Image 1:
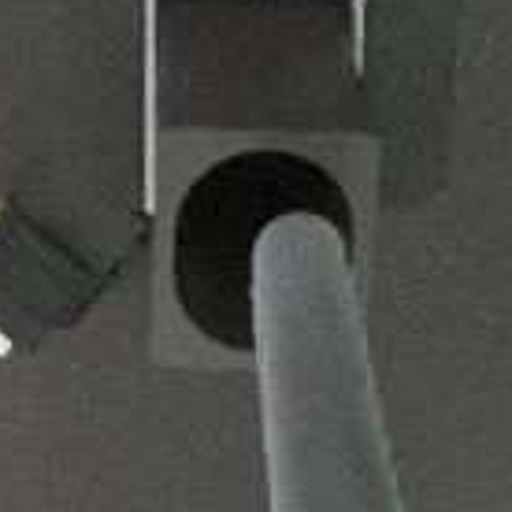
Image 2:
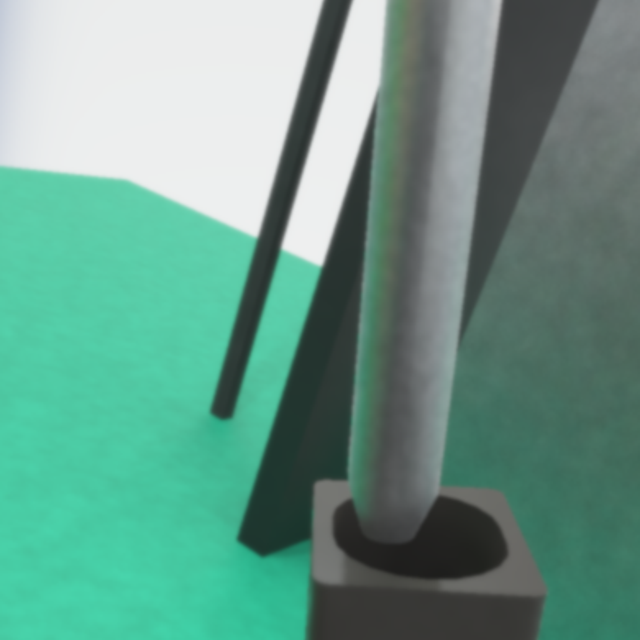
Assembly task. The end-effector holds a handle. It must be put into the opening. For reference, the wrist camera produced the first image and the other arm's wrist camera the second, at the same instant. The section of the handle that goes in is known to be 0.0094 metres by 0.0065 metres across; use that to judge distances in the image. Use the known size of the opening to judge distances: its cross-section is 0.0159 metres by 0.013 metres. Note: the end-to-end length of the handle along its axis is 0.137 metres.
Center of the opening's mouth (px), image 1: (262, 253)
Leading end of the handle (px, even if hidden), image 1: (294, 254)
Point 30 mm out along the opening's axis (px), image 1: (283, 433)
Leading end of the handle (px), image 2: (387, 527)
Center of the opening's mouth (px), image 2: (417, 530)
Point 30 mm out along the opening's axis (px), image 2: (469, 94)
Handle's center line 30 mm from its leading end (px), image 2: (432, 90)
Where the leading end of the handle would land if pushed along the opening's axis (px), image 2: (387, 529)
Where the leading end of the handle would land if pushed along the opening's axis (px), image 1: (294, 253)

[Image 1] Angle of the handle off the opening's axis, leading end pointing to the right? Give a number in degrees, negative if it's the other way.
0

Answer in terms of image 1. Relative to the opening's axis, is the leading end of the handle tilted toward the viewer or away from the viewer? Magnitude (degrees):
0°
